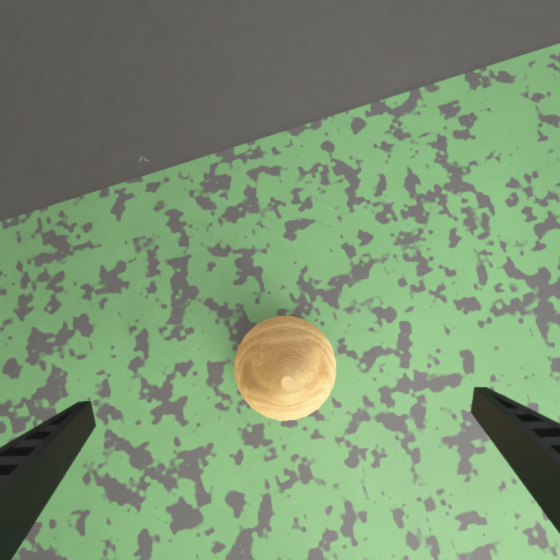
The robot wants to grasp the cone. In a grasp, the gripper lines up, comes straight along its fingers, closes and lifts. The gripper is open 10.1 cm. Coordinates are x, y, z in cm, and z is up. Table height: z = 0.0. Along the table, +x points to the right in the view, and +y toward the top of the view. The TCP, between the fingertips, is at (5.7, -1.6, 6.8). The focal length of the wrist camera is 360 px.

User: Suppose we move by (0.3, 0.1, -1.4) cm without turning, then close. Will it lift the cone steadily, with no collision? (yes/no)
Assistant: no
